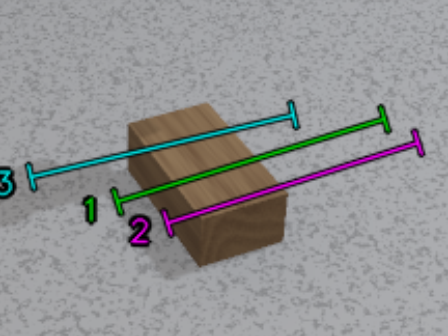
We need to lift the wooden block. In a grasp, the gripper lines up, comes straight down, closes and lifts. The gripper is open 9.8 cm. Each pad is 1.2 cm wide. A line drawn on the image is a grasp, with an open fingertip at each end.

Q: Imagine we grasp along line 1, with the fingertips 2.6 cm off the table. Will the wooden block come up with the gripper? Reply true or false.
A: false
